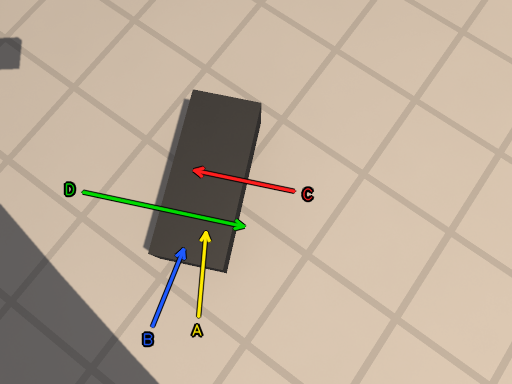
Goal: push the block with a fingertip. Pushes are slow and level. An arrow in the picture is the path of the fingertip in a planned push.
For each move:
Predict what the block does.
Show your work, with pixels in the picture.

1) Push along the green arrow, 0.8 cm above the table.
Center of mass: (209, 182)
Path: (83, 192) to (243, 226)
Looking along the push, its line passes 1.6 cm right of the center of mass.
Pushing on the right turns it counterclockwise.
Answer: It slides, and turns counterclockwise by about 50° (seen from above).
